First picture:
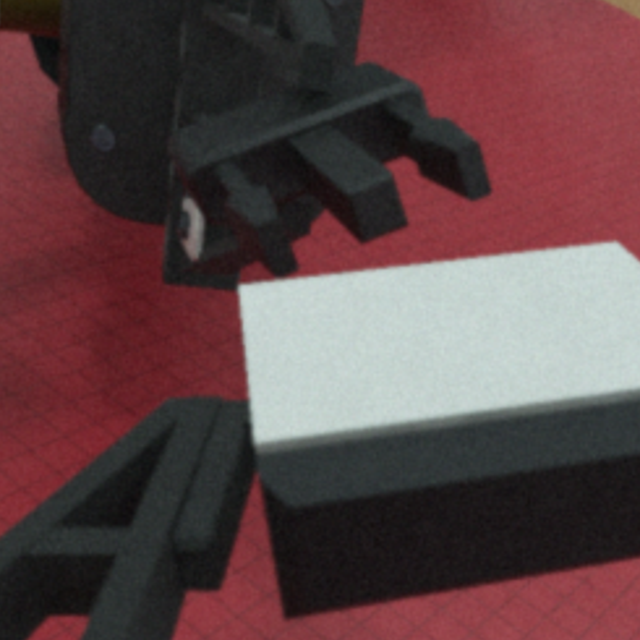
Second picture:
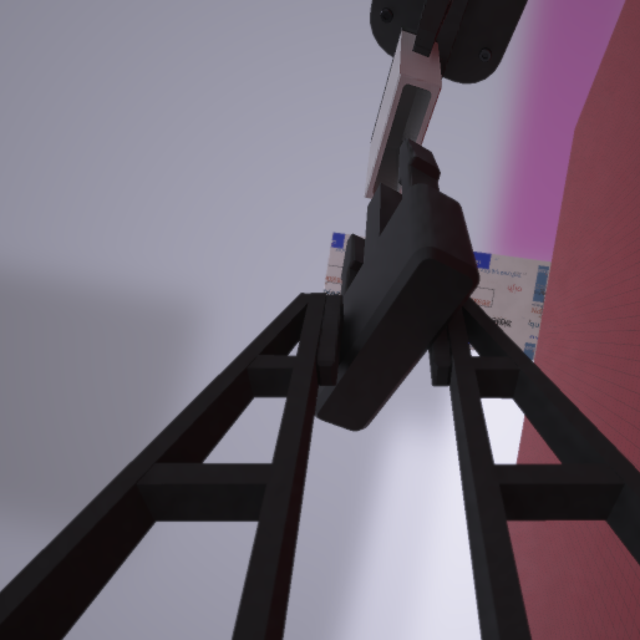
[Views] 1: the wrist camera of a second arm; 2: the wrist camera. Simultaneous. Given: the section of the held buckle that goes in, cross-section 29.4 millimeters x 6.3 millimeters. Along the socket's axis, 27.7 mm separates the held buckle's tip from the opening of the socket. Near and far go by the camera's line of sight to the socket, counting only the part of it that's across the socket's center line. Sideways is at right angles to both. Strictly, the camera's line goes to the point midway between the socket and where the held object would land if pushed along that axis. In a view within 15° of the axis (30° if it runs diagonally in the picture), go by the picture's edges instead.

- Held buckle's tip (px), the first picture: (377, 209)
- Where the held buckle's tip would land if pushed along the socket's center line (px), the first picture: (422, 290)
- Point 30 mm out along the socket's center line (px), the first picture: (387, 226)

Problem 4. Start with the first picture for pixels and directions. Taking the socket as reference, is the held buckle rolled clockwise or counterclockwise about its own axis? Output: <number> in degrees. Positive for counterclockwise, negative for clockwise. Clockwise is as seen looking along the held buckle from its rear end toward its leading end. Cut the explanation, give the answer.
-13
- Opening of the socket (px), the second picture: (399, 147)
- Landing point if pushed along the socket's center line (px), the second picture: (391, 139)

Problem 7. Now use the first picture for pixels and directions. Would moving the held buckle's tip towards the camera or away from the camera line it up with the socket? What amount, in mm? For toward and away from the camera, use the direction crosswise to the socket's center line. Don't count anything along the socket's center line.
Away, 3 mm

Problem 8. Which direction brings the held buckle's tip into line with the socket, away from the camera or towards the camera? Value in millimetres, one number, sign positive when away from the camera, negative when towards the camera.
3
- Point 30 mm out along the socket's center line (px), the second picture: (397, 214)

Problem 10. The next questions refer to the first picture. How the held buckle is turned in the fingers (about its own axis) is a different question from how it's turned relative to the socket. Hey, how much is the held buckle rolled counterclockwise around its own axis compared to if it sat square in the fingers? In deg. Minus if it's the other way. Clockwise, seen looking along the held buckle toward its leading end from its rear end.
-28
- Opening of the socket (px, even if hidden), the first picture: (437, 317)
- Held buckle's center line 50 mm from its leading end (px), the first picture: (282, 126)
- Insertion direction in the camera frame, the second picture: [0.02, -0.73, 0.69]
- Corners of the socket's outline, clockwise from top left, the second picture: (404, 82), (433, 91), (395, 201), (371, 194)
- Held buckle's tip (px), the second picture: (387, 200)
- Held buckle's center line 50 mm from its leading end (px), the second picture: (387, 356)

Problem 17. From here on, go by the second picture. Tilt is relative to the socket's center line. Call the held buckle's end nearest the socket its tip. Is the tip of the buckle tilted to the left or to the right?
The tip is tilted to the left.

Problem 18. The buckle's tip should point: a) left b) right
b
